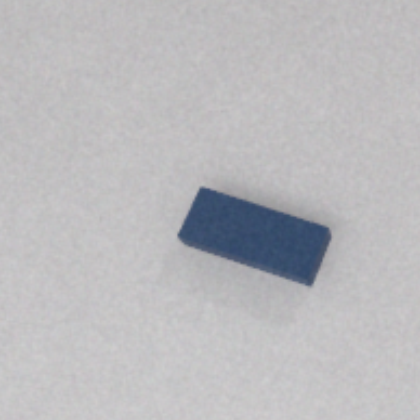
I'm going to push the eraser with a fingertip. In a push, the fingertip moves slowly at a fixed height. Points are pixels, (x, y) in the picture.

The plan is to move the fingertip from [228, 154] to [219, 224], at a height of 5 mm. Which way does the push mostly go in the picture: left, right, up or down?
down

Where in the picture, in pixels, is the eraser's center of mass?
[255, 236]

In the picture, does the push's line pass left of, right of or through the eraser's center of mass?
Left of it

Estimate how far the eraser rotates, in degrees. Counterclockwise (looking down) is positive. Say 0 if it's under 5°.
31
